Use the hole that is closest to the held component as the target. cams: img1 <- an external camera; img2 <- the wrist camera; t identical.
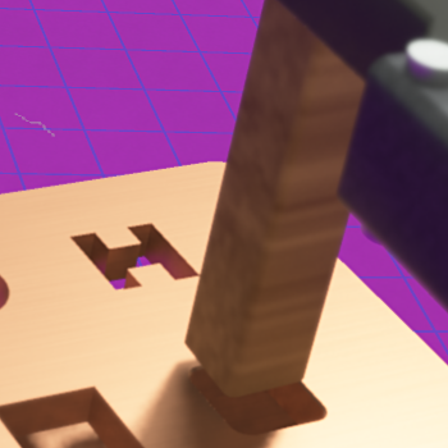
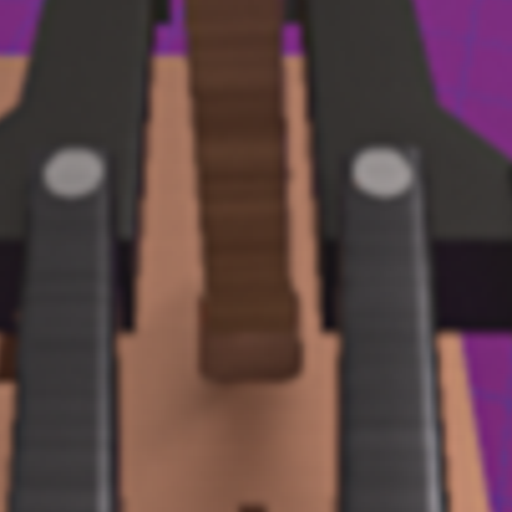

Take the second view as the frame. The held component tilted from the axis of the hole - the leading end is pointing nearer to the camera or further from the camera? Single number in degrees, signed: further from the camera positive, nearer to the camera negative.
4

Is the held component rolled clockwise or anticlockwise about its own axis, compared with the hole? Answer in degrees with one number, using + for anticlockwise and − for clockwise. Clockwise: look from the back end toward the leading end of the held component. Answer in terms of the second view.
0

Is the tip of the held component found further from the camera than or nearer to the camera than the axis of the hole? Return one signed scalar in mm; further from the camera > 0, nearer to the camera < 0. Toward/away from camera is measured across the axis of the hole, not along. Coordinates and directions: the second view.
4.0

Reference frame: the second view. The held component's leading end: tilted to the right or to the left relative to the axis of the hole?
Right

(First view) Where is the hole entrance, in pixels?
(257, 393)

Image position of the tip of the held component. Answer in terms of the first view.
(242, 363)

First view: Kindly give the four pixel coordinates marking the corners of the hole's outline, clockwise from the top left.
(183, 370), (273, 352), (332, 416), (241, 436)

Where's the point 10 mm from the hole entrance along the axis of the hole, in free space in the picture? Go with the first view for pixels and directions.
(274, 326)

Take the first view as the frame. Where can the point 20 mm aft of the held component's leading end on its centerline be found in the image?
(275, 234)

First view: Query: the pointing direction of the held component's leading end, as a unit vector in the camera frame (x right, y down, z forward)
[-0.12, 0.81, 0.57]

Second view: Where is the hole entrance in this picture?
(249, 331)

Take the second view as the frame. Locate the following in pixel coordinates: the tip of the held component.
(249, 295)

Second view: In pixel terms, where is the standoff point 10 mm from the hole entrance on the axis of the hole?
(250, 275)

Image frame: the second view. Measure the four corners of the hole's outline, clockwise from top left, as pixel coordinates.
(200, 286), (297, 286), (302, 380), (198, 380)

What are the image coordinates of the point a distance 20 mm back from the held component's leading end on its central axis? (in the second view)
(243, 188)

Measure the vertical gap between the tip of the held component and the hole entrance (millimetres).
1.6

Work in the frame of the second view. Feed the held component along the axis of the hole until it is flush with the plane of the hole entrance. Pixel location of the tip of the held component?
(249, 304)

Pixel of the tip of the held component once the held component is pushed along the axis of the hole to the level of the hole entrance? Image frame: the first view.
(240, 374)
